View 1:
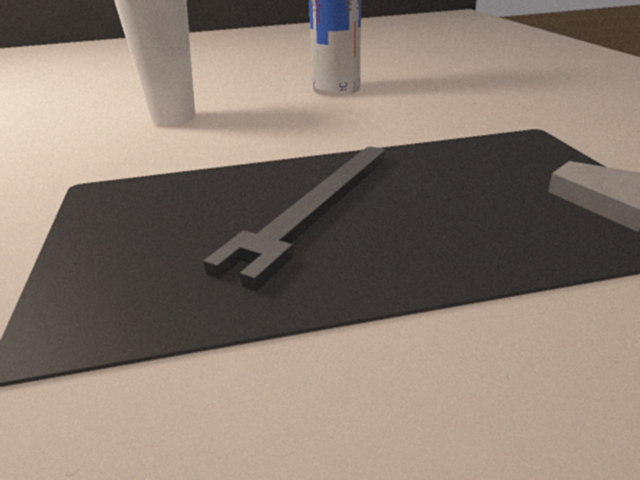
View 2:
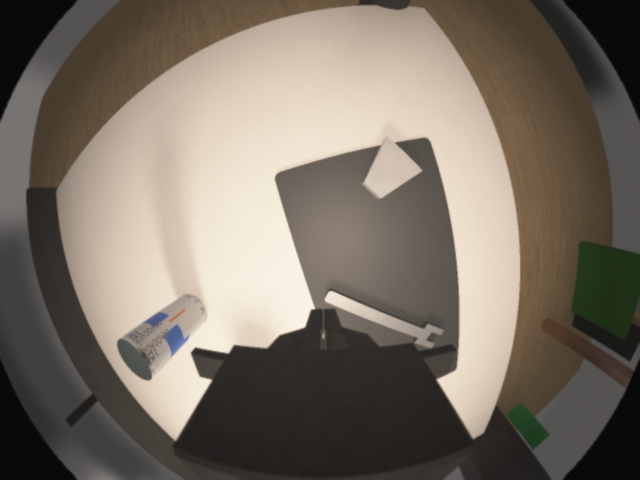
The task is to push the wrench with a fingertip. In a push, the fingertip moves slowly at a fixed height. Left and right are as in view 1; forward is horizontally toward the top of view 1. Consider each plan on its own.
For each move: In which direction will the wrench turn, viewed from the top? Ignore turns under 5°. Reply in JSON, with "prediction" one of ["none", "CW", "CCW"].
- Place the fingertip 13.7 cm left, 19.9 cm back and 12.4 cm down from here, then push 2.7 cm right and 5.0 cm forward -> {"prediction": "none"}
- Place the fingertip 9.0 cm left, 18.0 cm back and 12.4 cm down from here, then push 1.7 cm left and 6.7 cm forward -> {"prediction": "CW"}
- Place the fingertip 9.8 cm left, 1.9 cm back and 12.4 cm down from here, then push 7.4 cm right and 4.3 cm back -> {"prediction": "CW"}
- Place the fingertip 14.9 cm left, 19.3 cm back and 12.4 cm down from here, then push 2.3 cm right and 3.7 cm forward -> {"prediction": "none"}
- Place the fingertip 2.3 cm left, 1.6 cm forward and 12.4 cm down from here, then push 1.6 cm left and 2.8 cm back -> {"prediction": "none"}
